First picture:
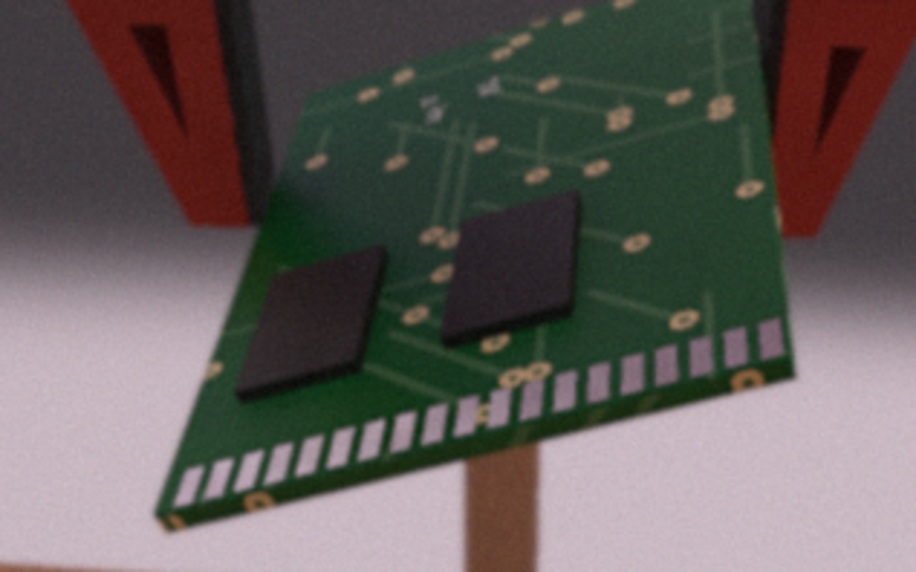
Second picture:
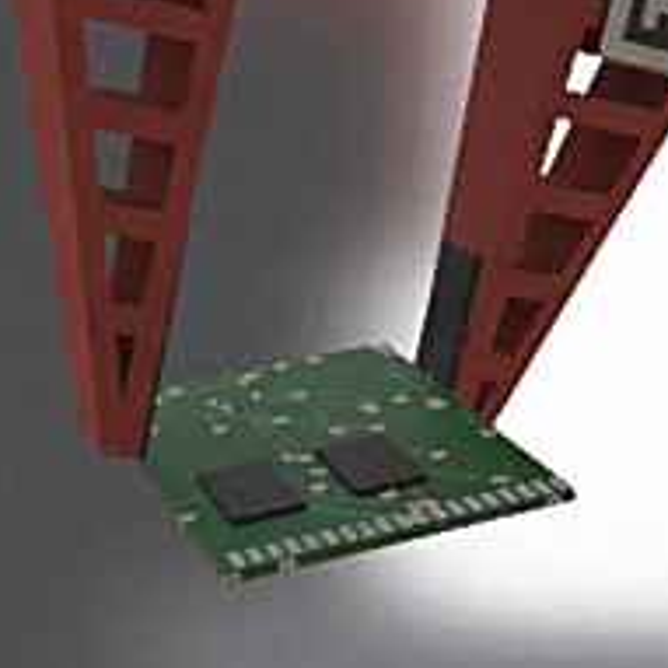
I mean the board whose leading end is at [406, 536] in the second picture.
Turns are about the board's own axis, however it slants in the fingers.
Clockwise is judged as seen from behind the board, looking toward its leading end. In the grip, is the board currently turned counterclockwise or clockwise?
clockwise
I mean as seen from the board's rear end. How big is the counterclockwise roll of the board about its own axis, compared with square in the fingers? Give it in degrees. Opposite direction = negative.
-20
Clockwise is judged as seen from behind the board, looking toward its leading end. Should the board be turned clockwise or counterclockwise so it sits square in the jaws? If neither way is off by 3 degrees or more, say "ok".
counterclockwise
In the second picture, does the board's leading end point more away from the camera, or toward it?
toward
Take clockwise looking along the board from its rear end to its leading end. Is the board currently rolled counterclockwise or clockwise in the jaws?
clockwise
